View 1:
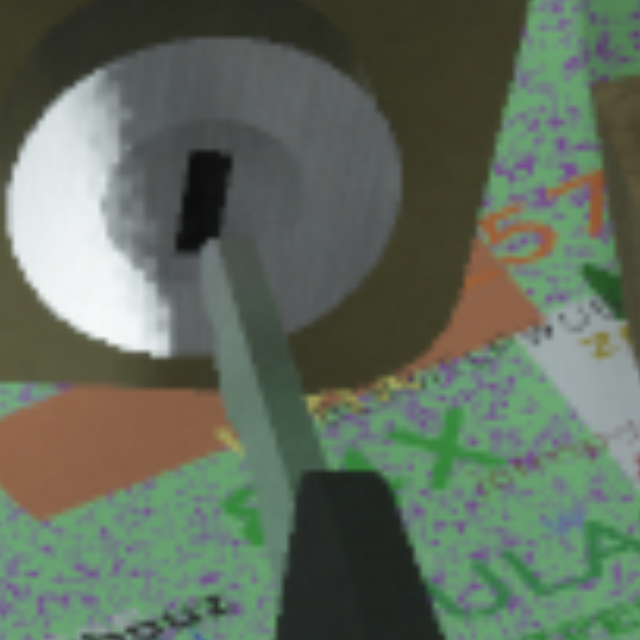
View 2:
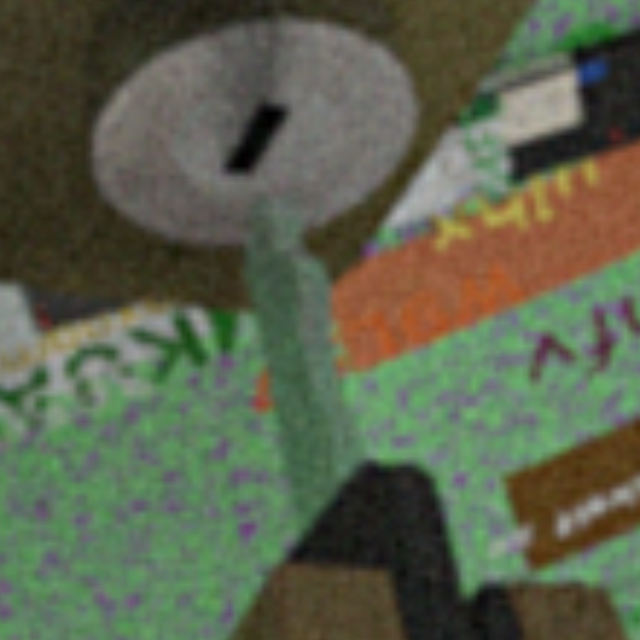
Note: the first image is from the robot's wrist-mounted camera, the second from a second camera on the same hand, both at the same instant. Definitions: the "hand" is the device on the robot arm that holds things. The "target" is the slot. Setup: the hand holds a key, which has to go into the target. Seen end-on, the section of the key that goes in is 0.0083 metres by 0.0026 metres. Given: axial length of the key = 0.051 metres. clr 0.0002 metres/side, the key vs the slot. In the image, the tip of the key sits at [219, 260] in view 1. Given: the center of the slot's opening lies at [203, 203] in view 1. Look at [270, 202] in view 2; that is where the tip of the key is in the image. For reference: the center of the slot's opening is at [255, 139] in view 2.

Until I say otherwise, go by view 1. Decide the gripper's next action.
Turn the key 2.4° clockwise, as seen from its back end. Then push it straight in.

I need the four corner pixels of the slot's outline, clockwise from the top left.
[190, 150], [233, 152], [216, 254], [173, 252]

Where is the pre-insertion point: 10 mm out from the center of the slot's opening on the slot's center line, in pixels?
[229, 290]

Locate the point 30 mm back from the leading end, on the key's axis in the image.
[316, 583]

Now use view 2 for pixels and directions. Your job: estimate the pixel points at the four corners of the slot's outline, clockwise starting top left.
[260, 101], [293, 107], [251, 176], [218, 171]

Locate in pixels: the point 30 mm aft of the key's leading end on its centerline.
[339, 521]

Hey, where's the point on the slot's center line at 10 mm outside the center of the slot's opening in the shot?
[277, 232]

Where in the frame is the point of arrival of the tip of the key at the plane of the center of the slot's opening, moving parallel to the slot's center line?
[256, 140]

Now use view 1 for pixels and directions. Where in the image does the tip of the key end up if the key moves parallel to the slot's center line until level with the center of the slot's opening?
[202, 202]

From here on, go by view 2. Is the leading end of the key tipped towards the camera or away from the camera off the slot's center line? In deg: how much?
0.0°
